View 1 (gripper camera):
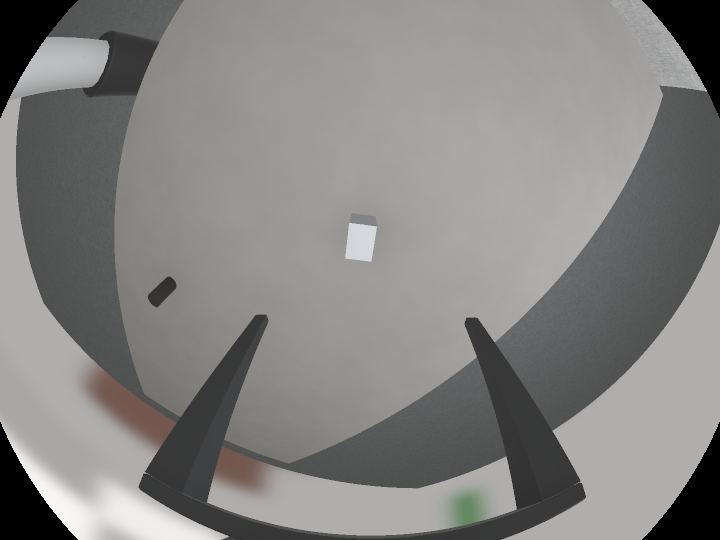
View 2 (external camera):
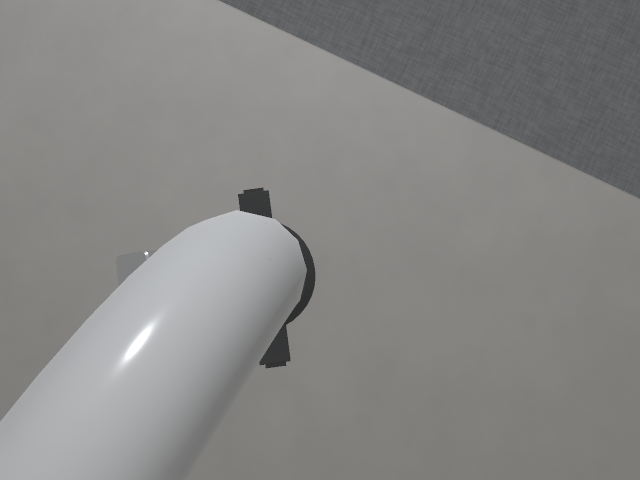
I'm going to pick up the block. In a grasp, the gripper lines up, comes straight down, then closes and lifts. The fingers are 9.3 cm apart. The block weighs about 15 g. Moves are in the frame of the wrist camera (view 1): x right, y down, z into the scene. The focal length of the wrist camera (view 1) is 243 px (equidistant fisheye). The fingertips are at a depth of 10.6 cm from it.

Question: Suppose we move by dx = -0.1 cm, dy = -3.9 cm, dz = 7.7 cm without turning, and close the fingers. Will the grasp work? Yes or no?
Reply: No
